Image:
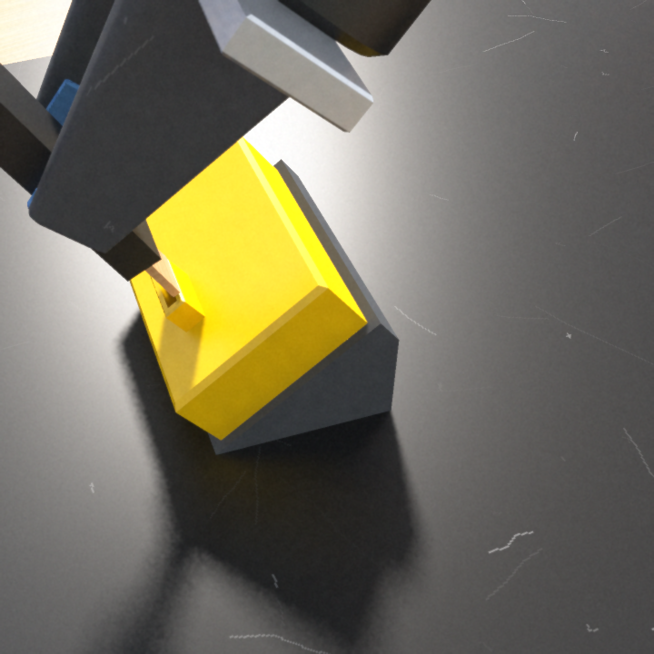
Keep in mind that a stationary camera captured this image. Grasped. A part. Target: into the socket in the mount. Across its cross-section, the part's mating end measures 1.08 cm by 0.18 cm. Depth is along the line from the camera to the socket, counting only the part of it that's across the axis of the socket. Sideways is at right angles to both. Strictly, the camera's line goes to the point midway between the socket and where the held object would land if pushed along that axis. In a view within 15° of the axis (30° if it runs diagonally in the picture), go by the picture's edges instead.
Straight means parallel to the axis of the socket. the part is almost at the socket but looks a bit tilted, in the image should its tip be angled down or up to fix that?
its tip should be angled up.
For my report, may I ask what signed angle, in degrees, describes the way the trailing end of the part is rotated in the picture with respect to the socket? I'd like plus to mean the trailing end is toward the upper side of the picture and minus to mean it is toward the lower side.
+4.8°
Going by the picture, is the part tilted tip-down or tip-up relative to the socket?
tip-down
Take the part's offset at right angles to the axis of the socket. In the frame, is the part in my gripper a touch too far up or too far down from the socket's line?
up
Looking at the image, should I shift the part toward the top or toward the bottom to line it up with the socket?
Shift it toward the bottom of the image.
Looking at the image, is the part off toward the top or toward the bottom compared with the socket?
It's off toward the top of the image.
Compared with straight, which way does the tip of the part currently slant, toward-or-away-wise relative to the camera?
Away from the camera
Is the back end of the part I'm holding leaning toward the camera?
Yes.
